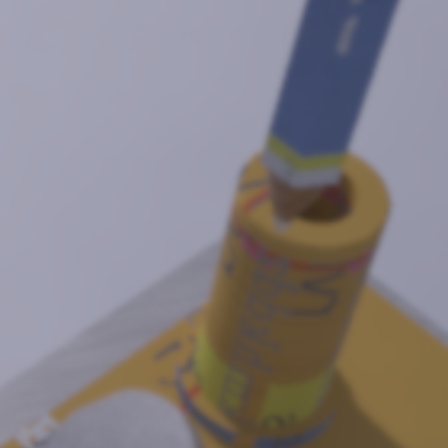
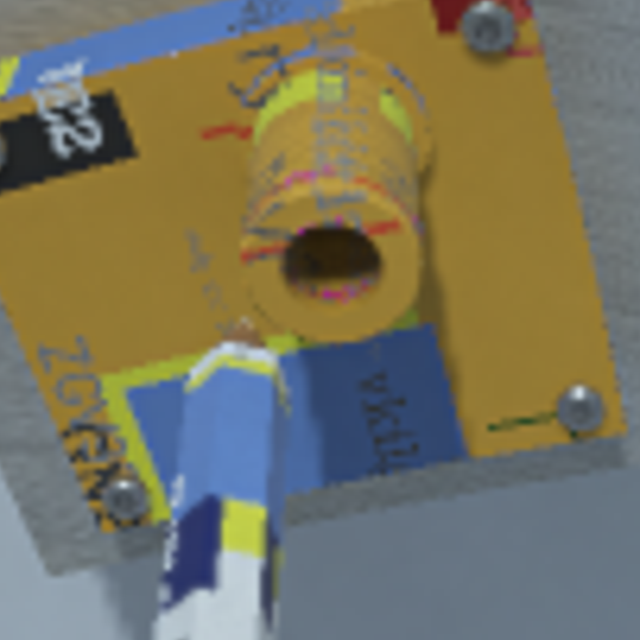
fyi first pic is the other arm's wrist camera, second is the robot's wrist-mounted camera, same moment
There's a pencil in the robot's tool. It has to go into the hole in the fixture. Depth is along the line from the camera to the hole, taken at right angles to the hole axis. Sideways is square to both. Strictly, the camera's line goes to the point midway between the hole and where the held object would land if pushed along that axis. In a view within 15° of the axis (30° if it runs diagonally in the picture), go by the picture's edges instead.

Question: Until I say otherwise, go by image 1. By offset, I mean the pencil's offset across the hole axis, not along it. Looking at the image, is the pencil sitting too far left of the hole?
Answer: Yes

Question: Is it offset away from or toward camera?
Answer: Toward

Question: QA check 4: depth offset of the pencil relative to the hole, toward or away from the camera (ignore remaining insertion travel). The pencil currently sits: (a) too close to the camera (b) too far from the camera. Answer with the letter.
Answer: a

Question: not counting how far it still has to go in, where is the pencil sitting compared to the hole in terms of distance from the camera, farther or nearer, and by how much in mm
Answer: nearer, 10.0 mm
